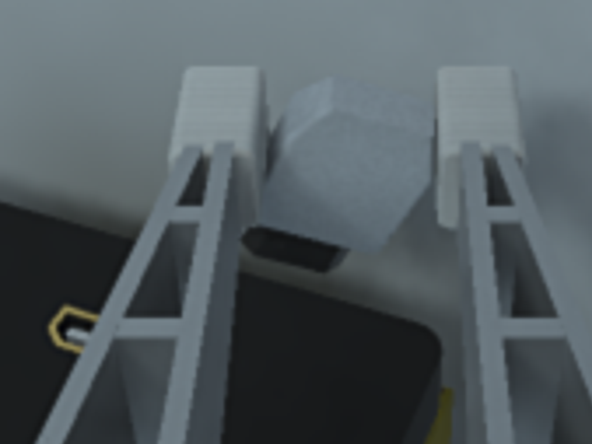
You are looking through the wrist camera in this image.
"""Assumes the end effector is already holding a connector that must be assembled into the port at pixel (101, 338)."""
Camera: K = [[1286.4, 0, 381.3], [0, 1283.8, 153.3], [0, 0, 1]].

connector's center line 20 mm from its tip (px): [343, 167]
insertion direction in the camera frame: [0.00, 0.76, 0.65]
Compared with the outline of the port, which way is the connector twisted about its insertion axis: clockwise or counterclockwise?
It's twisted counterclockwise.
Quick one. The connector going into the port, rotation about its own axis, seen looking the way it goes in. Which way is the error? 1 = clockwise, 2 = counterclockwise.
2
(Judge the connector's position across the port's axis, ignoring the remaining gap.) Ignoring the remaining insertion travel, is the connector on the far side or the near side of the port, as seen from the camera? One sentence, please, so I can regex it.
It is on the near side.
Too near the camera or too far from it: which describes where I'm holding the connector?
Too near the camera.
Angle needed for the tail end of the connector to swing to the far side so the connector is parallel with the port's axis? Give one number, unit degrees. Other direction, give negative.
15.8
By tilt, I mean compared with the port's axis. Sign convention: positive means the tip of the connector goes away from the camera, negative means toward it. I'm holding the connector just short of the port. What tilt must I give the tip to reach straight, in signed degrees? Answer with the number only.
-15.8
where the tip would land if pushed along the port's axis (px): [295, 341]
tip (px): [289, 251]
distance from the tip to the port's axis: 27.7 mm
